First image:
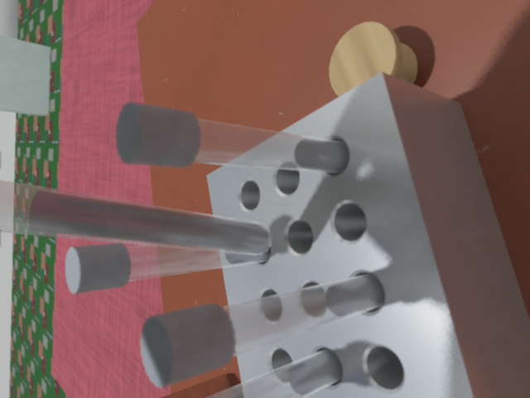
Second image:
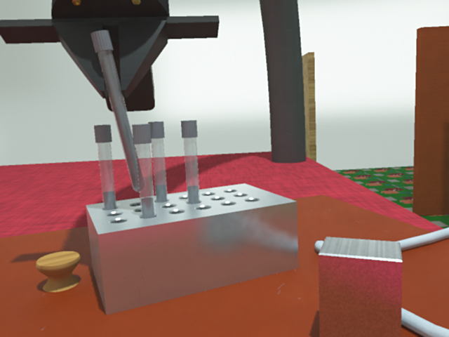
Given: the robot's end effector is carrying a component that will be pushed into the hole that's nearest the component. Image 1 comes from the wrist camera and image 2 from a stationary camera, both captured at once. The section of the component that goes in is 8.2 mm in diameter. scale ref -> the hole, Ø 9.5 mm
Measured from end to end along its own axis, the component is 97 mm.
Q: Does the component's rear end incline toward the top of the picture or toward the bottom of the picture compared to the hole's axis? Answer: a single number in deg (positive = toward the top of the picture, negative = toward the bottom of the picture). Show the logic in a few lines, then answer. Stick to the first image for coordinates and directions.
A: Tip at (267,240)
50 mm back along its center line: (58,213)
If it were straight, that would be at (55,260)
The difference has a component of 46.6 px toward the top of the picture
At about 5.77 px/mm, that's 46.6 / 5.77 = 8.1 mm
Its rear end leans asin(8.1 / 50) = 9° that way, so its tip points toward the bottom of the picture
So: 9
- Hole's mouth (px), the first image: (298,237)
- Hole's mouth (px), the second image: (142,209)
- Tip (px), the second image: (140,191)
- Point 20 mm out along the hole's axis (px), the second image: (139,178)
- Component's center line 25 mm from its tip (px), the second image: (130,152)
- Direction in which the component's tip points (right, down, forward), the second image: [0.21, 0.96, 0.18]
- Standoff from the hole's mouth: 11.7 mm
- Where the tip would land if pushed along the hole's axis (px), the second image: (142,209)
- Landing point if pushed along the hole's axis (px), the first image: (298,237)
